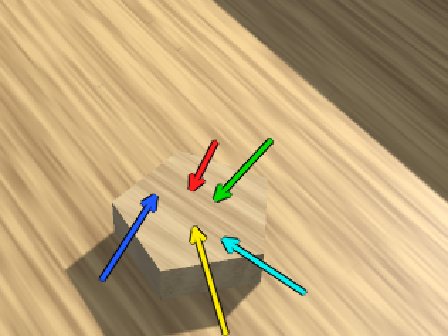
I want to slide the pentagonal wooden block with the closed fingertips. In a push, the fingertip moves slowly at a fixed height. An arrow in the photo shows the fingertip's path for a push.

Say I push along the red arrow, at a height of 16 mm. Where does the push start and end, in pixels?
From [215, 142] to [191, 188]

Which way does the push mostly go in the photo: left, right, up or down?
down

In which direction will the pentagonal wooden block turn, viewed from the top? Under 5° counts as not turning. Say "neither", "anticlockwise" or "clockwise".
anticlockwise
